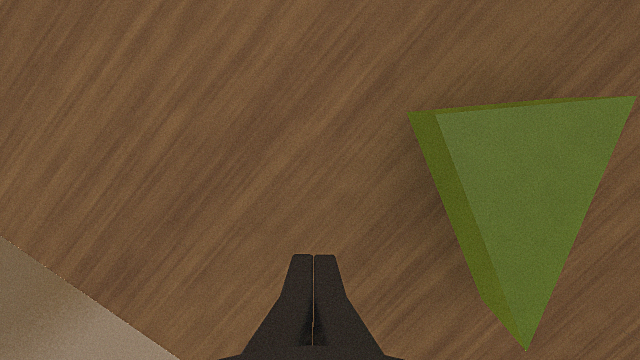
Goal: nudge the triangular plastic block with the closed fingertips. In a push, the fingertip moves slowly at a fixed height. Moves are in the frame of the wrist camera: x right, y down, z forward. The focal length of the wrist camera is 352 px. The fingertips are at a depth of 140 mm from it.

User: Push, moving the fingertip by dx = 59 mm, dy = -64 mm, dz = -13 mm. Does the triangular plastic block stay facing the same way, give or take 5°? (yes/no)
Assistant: no

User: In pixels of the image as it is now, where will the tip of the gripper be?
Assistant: (476, 113)
